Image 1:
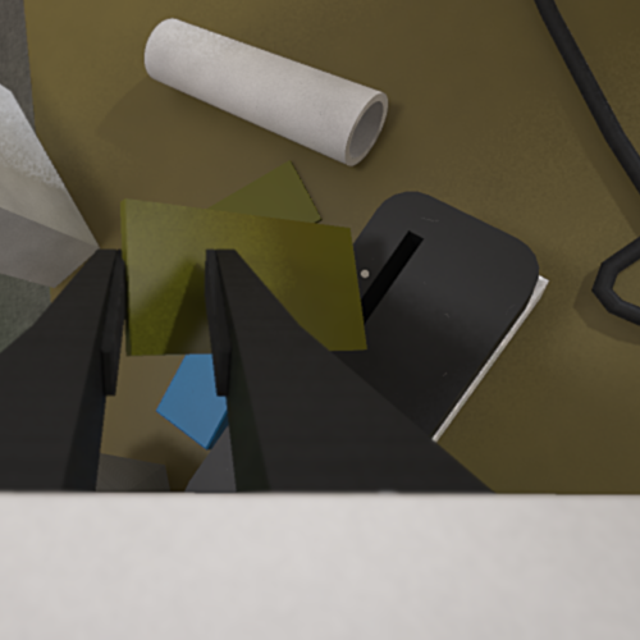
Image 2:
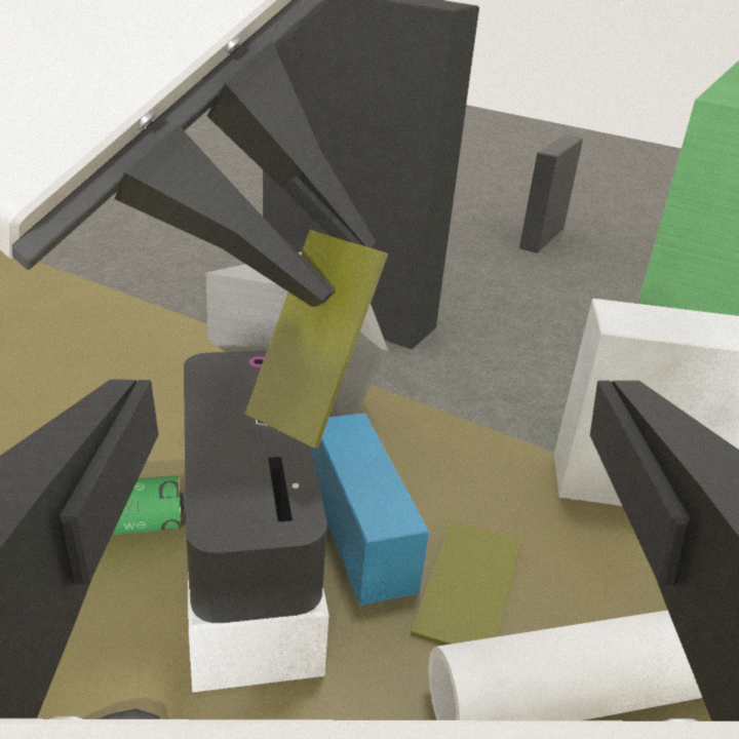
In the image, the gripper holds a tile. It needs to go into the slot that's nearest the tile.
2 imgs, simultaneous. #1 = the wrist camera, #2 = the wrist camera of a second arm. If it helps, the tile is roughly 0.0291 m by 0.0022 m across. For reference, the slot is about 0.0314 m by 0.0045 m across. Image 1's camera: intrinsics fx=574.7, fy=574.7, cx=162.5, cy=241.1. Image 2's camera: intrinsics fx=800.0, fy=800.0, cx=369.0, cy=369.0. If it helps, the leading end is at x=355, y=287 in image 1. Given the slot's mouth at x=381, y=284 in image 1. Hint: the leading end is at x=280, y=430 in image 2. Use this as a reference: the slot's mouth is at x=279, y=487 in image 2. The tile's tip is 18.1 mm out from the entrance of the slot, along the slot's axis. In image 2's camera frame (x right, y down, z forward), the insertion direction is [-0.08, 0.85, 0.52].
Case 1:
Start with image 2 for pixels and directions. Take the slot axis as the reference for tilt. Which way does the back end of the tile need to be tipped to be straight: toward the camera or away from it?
The back end needs to be tipped toward the camera.
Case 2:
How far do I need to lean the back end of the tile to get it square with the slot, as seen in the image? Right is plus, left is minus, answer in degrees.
-18.1°
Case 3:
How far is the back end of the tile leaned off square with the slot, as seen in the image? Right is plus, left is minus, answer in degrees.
18.1°
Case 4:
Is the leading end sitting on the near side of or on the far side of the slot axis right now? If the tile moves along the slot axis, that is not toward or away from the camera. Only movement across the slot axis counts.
Far side
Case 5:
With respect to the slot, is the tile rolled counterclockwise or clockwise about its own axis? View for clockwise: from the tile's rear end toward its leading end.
Counterclockwise
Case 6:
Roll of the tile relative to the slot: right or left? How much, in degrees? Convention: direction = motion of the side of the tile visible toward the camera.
39.4 degrees right
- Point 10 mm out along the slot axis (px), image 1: x=375, y=276
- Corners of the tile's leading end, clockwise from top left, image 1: x=343, y=230, x=351, y=227, x=367, y=349, x=360, y=350
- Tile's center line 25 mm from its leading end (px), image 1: x=275, y=283
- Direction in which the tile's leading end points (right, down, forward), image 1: [0.86, 0.08, 0.51]
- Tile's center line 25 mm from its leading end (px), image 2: x=307, y=354
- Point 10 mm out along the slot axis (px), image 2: x=280, y=462
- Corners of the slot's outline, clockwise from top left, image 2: x=267, y=457, x=281, y=456, x=292, y=520, x=277, y=522
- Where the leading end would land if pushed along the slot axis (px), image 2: x=279, y=476
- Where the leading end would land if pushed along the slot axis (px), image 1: x=368, y=299
